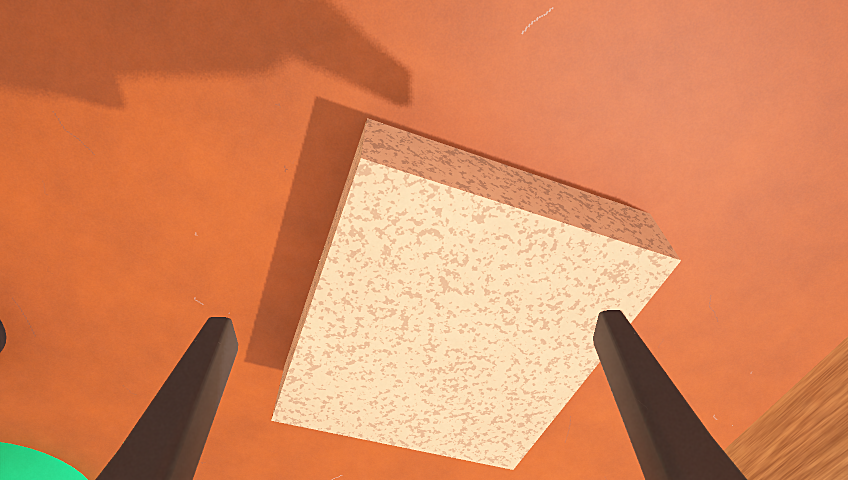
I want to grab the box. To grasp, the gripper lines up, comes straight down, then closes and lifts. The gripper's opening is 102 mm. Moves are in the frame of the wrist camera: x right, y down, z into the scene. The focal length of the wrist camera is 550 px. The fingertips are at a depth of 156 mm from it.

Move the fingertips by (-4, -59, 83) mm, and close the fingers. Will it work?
No

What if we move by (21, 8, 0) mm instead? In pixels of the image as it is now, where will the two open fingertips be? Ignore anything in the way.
(310, 360) and (670, 354)

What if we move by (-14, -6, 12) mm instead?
(203, 304) and (539, 299)

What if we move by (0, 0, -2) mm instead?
(232, 333) and (598, 327)

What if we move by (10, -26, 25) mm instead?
(293, 239) and (603, 235)

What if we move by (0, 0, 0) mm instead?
(235, 332) and (595, 325)

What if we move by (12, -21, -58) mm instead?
(188, 270) and (762, 261)

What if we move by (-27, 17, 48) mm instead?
(208, 355) and (483, 350)
